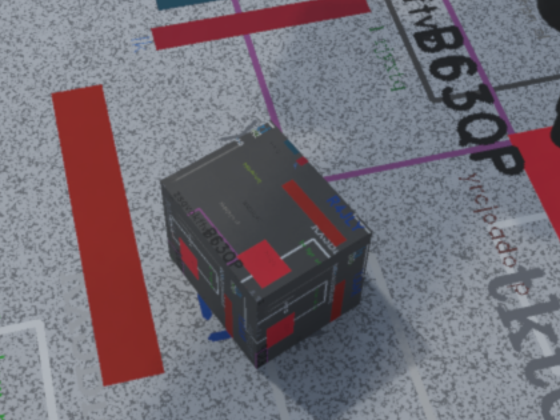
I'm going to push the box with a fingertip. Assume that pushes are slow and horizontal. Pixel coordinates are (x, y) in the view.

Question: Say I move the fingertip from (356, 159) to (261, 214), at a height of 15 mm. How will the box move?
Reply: It slides, and turns counterclockwise by about 30° (seen from above).
